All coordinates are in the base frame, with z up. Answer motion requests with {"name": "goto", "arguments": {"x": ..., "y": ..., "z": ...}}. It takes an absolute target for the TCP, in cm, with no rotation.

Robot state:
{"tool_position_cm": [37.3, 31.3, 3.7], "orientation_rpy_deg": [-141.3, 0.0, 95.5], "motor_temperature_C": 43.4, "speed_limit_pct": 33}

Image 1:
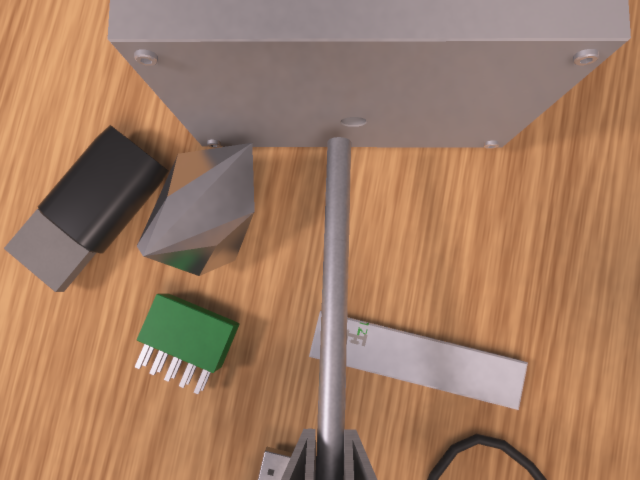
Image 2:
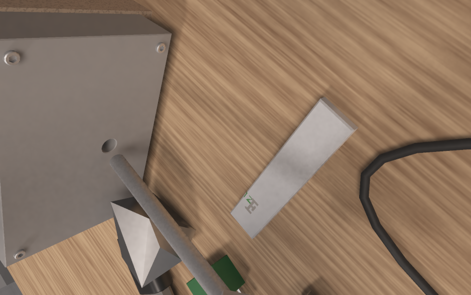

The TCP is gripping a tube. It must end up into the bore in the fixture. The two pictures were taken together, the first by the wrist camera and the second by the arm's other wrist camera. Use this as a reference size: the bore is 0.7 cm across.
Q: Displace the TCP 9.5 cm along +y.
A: {"name": "goto", "arguments": {"x": 37.3, "y": 40.8, "z": 3.7}}

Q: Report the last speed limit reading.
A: 33%
